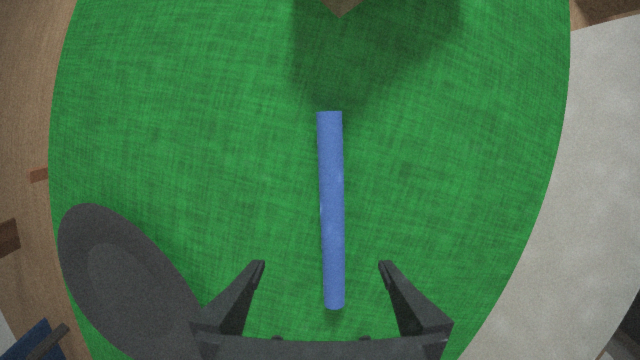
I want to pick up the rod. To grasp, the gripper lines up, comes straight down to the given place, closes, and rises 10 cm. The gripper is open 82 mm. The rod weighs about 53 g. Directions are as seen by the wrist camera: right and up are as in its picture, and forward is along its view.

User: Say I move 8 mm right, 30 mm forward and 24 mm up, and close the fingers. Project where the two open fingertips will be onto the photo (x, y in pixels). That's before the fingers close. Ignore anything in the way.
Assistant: (280, 224) and (380, 224)

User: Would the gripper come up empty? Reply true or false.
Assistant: true
